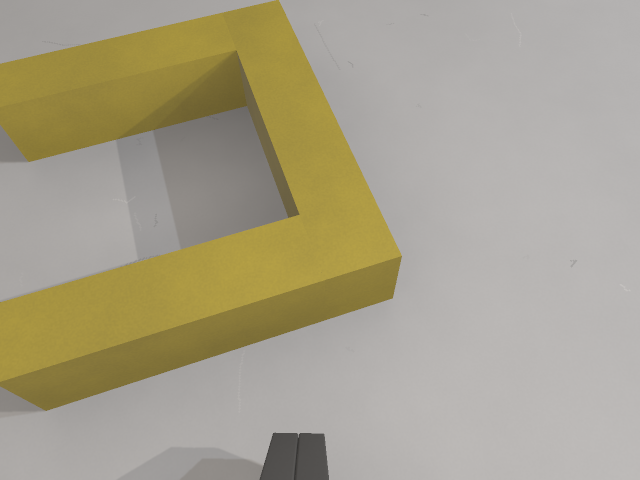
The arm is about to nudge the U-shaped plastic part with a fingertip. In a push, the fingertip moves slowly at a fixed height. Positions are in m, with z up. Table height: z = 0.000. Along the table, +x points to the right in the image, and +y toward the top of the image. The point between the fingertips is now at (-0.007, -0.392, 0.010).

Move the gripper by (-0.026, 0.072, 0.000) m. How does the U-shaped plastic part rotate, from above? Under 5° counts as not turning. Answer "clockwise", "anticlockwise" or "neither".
neither

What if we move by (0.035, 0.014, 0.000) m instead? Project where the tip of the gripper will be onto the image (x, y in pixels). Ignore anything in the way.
(420, 403)

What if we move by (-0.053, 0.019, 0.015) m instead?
(103, 371)
